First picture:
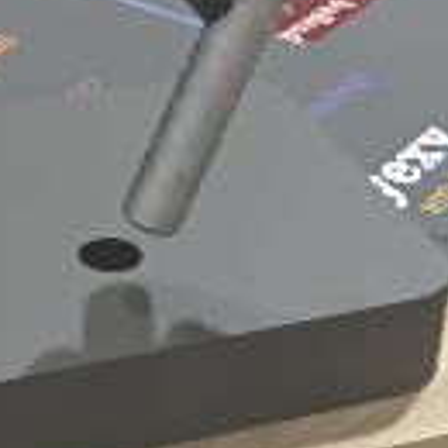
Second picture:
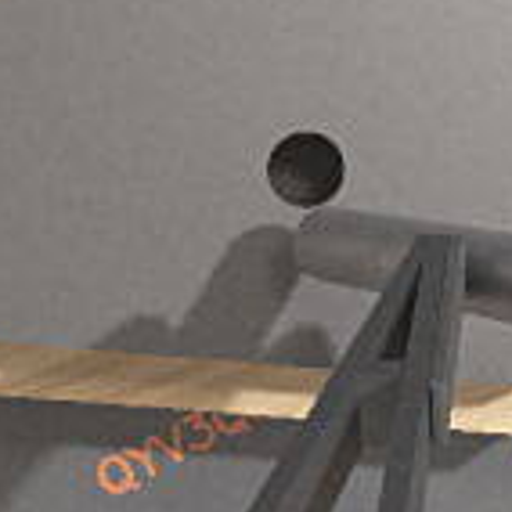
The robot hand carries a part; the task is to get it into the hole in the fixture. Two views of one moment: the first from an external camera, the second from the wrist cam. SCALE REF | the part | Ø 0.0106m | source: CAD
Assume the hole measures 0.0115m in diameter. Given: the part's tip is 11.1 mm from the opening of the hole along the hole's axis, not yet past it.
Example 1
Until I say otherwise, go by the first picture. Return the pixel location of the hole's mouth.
[110, 255]
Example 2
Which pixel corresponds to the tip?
[147, 225]
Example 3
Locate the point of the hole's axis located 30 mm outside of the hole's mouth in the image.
[117, 102]
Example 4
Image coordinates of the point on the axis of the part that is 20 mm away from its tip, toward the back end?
[195, 119]
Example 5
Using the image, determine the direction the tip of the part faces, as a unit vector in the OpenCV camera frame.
[-0.38, 0.86, 0.34]
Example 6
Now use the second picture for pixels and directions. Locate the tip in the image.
[322, 241]
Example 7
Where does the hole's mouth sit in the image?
[306, 169]
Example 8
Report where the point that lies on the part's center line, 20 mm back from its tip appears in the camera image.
[400, 256]
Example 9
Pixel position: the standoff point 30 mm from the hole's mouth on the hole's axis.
[330, 182]
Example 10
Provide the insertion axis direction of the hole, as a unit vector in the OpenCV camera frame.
[-0.28, -0.04, 0.96]
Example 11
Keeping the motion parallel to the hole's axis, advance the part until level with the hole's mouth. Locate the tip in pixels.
[313, 234]
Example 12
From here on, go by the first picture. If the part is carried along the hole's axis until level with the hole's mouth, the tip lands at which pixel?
[144, 280]
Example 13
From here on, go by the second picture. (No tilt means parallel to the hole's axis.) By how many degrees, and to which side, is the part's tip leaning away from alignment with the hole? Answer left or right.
24 degrees, left
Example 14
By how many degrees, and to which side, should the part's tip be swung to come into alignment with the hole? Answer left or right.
24 degrees, right
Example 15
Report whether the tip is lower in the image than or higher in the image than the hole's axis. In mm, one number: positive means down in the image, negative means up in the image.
10
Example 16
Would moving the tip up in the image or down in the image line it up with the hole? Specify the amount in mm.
10 mm up
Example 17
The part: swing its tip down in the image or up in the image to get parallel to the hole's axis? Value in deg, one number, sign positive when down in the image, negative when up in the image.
1
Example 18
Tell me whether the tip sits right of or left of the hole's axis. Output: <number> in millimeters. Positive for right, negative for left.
1
